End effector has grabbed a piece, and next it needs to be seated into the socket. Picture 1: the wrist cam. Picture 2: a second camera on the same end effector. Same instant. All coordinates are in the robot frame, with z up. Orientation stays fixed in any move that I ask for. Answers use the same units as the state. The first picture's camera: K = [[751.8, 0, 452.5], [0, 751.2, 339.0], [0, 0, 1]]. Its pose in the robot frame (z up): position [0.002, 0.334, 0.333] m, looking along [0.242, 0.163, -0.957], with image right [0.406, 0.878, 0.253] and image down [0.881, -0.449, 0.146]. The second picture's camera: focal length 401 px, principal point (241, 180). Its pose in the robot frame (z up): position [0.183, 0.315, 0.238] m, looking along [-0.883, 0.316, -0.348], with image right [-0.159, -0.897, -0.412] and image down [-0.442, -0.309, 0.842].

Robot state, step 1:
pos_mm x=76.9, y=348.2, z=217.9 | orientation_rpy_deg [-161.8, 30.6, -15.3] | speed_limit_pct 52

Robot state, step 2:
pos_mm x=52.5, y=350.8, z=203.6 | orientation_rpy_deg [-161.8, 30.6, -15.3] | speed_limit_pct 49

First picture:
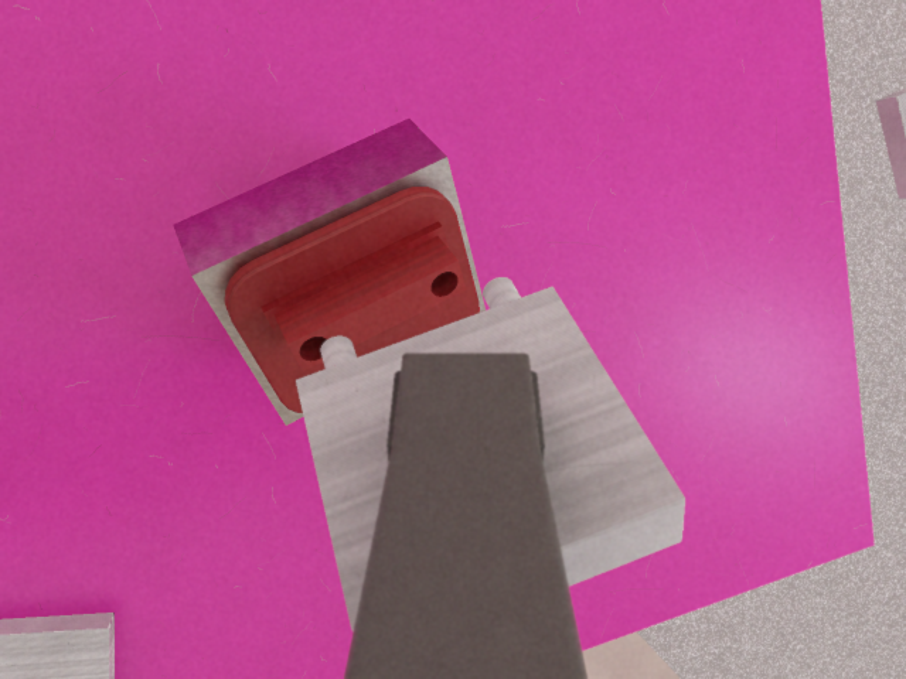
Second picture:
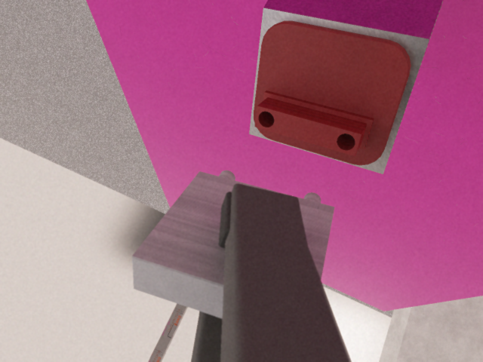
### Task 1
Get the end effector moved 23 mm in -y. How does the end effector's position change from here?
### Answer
x=0.0, y=-23.0, z=0.0
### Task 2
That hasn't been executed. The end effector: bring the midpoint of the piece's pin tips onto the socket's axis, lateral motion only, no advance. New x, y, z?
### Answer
x=67.3, y=346.7, z=194.1
